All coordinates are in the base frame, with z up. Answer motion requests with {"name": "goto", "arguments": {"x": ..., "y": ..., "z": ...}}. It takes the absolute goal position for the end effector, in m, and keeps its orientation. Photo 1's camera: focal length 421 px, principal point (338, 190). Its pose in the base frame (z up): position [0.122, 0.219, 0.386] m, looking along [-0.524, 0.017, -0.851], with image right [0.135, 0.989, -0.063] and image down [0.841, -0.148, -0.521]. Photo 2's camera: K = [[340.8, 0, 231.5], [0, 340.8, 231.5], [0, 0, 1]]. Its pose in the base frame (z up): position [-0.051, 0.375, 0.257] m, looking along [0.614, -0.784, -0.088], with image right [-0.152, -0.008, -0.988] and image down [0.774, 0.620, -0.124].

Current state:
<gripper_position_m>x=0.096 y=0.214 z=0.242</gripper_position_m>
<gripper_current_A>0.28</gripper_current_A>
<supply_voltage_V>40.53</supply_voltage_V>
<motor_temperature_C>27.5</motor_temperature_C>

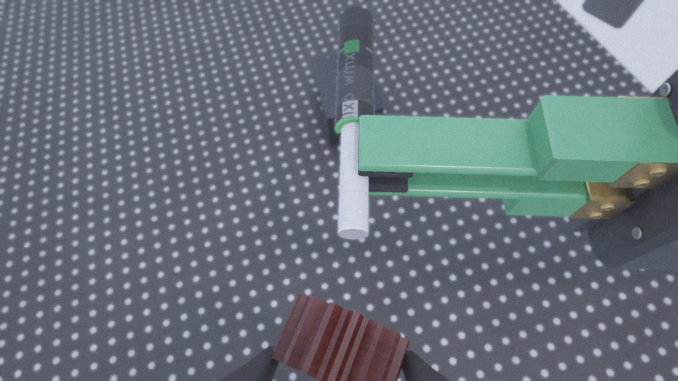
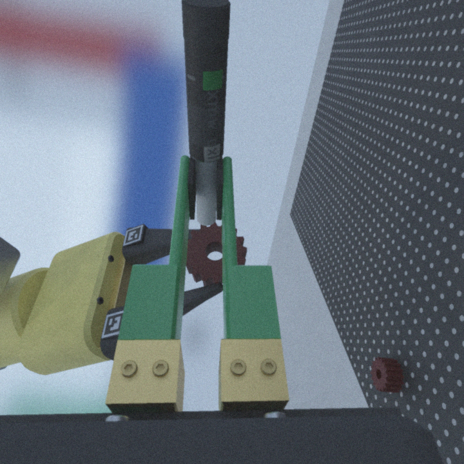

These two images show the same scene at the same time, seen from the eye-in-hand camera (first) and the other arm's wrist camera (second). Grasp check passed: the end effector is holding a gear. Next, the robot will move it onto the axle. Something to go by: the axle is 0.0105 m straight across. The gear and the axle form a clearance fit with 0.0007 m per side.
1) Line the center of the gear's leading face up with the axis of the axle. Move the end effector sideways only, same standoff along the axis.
{"name": "goto", "arguments": {"x": 0.096, "y": 0.214, "z": 0.247}}

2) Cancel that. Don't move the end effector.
{"name": "goto", "arguments": {"x": 0.096, "y": 0.214, "z": 0.242}}
